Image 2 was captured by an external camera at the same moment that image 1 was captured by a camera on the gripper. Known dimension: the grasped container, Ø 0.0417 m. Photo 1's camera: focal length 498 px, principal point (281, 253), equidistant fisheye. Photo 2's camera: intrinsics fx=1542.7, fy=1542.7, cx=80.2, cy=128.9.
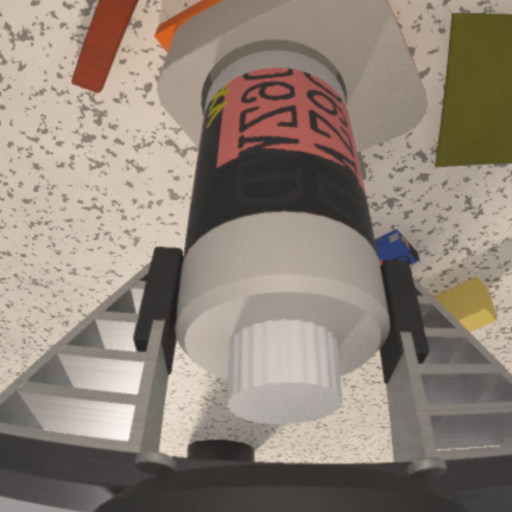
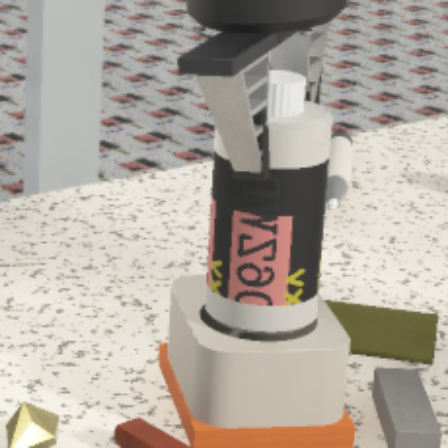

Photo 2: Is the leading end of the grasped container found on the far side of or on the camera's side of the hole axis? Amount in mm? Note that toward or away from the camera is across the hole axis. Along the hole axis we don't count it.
0.3 mm to the far side
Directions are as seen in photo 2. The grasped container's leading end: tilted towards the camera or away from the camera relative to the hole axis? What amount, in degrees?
0 deg
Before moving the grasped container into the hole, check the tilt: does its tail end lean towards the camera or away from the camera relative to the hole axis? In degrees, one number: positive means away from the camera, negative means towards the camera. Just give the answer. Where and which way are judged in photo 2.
0
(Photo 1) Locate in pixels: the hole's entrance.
(274, 104)
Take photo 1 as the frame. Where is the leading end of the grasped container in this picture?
(275, 108)
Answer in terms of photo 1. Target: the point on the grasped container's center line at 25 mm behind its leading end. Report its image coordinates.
(277, 160)
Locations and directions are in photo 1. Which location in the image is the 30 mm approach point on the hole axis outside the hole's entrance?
(275, 169)
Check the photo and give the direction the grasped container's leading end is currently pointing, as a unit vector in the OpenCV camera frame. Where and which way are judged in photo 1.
[-0.03, -0.77, 0.63]
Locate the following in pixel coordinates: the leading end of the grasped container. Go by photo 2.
(260, 314)
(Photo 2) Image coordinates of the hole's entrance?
(258, 317)
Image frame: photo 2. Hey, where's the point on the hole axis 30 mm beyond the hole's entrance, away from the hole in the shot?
(263, 242)
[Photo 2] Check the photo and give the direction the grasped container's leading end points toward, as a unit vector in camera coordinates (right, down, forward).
[-0.03, 0.96, 0.28]
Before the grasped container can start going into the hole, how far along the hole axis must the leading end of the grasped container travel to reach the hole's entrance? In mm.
1.2 mm
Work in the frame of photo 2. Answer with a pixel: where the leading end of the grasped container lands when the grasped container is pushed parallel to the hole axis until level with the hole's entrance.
(260, 316)
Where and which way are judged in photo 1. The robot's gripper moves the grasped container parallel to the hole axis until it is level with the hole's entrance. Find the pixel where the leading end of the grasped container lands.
(275, 106)
